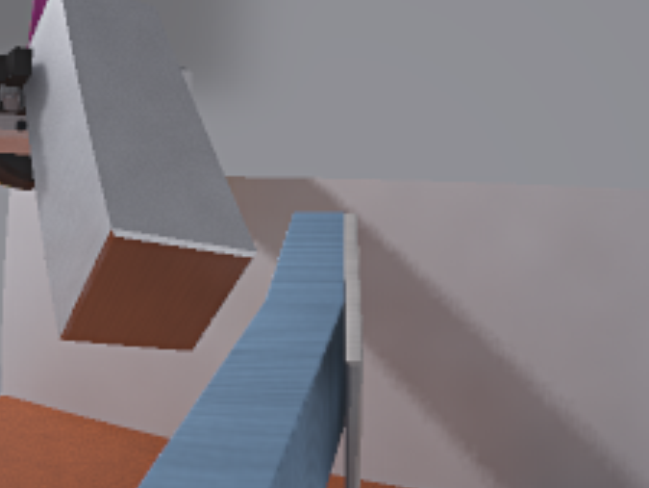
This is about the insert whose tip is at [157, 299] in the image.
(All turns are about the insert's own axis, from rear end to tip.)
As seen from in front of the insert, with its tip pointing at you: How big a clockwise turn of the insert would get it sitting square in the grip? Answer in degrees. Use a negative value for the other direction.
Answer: -10

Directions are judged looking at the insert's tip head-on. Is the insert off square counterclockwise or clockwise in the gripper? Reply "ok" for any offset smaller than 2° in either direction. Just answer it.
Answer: Clockwise

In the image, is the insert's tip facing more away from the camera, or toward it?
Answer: Toward

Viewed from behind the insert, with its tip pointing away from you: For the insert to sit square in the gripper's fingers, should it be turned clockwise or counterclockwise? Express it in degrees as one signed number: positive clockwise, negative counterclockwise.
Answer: 10
